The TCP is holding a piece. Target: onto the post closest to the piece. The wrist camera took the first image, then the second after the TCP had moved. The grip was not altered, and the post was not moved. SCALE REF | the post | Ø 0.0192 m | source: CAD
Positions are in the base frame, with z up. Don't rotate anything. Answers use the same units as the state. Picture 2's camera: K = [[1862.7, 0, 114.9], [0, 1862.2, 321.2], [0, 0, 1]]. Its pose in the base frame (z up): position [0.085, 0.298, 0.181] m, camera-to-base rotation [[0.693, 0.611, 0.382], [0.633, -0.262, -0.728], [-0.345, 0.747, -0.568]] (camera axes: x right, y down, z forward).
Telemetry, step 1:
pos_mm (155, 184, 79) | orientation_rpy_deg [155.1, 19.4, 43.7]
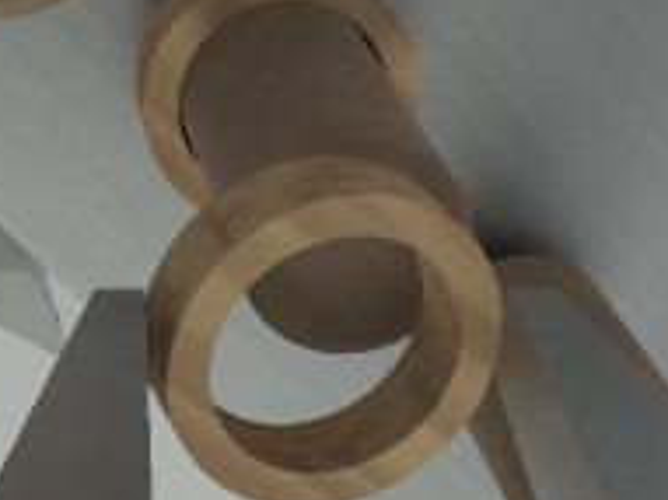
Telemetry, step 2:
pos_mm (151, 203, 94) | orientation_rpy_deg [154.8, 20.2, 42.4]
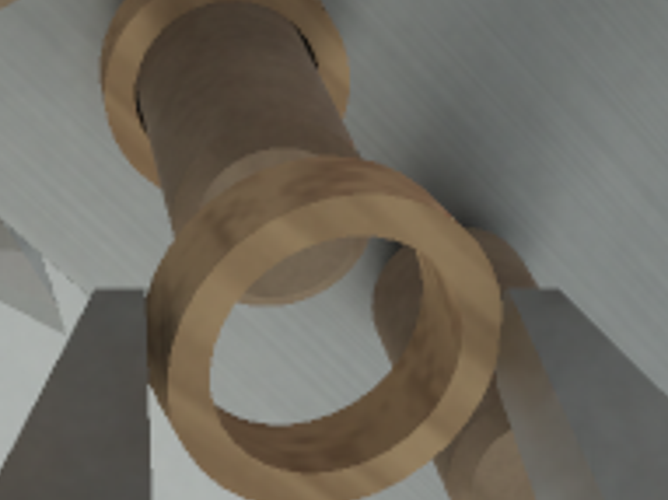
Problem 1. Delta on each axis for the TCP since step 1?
(-4, 19, 15)

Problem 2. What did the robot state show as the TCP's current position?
(151, 203, 94)

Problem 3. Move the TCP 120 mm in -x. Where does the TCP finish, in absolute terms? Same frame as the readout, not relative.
(31, 203, 94)

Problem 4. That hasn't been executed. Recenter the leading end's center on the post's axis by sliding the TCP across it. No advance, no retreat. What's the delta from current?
(5, -1, 1)

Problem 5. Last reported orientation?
[154.8, 20.2, 42.4]
